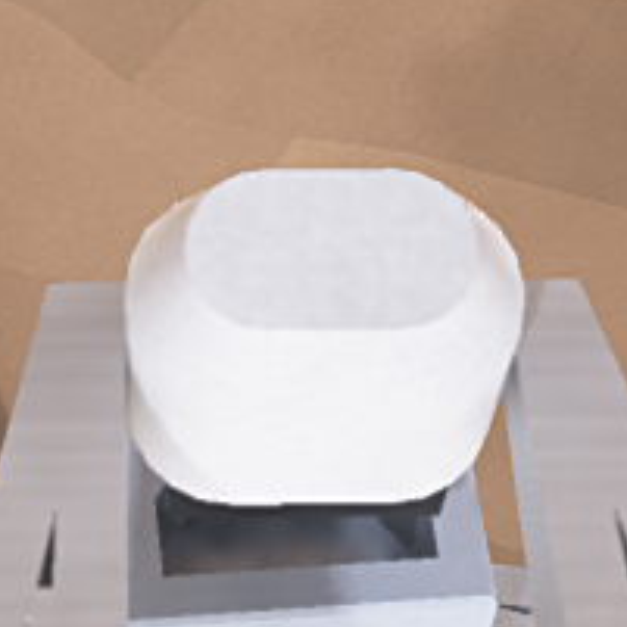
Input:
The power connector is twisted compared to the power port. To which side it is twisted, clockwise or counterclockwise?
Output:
Clockwise
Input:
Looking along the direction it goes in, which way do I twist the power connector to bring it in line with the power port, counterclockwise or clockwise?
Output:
Twist it 5° counterclockwise.
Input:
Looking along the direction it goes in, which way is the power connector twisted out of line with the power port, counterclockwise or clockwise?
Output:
It's twisted 5° clockwise out of line.
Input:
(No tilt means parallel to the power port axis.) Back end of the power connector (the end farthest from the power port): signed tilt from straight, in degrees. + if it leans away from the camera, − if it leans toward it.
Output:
-12°
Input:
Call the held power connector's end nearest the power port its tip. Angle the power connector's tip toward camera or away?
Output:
toward
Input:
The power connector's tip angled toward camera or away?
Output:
away
